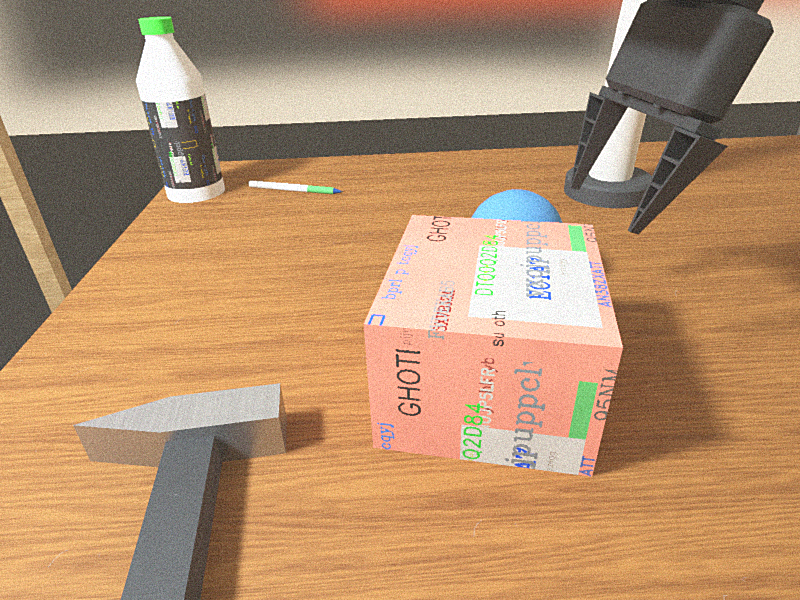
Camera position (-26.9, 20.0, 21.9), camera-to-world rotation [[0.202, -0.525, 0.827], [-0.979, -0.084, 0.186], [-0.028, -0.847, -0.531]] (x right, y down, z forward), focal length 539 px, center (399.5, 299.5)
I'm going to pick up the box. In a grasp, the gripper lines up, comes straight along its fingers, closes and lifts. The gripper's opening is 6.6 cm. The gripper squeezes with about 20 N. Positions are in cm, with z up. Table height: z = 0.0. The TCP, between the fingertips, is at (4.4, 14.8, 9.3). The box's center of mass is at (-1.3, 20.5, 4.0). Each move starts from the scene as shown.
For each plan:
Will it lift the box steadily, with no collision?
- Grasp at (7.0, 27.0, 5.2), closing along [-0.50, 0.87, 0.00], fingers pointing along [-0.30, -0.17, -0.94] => No.
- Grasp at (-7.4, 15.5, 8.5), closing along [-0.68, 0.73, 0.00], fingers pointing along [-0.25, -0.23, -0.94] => No.
